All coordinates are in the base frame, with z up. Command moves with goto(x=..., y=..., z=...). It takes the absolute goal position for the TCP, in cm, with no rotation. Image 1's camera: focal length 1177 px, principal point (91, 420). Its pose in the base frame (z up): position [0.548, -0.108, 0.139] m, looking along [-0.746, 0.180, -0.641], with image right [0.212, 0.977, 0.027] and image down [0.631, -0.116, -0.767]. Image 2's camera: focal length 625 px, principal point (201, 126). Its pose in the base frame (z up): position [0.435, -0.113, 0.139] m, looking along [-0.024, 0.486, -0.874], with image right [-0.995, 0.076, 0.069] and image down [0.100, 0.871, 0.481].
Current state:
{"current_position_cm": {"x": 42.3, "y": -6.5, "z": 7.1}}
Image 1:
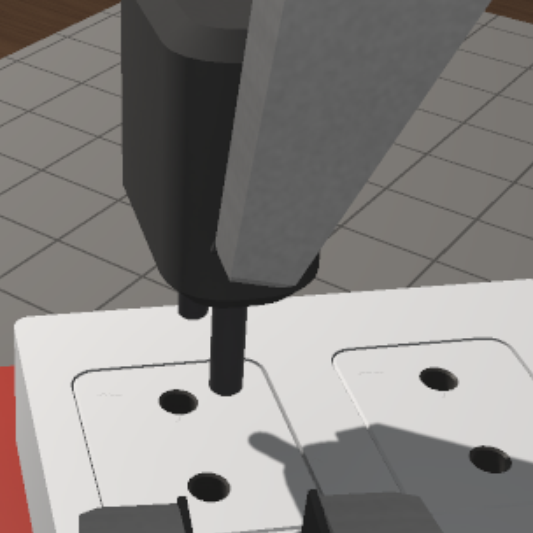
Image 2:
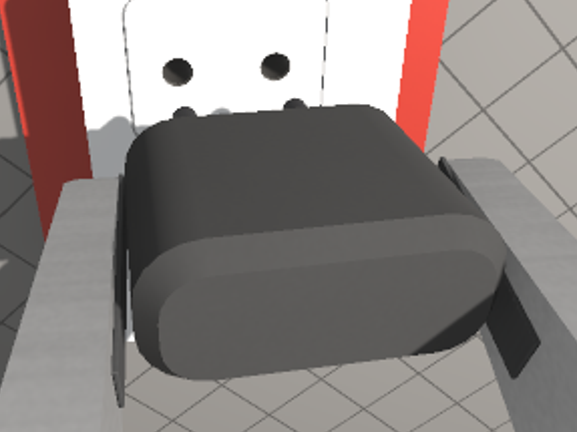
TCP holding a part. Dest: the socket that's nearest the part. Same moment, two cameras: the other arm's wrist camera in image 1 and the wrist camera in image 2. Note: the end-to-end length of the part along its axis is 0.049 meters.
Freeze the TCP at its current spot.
goto(x=42.3, y=-6.5, z=7.1)
